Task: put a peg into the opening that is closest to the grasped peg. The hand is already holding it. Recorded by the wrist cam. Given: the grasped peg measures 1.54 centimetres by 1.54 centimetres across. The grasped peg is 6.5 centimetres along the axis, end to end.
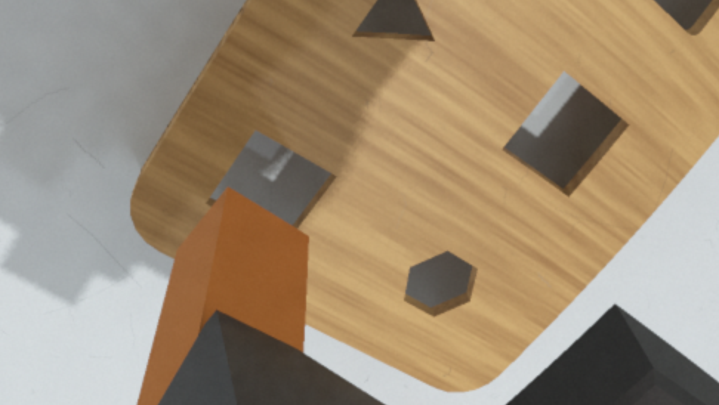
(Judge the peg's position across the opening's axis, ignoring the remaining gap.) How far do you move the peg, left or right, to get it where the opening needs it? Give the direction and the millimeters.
5 mm right
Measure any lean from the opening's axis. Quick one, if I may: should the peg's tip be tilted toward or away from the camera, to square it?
Away
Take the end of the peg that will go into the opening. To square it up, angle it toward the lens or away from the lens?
Away from the lens
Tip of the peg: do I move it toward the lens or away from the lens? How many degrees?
Away from the lens, 4.1°
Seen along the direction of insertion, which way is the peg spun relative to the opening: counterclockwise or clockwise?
It's spun clockwise.
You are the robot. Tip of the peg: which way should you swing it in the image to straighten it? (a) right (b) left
b
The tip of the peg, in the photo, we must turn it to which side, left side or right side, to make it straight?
left
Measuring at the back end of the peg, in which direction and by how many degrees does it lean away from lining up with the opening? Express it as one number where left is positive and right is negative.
+5.4°
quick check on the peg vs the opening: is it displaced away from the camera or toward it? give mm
away from the camera, 1 mm
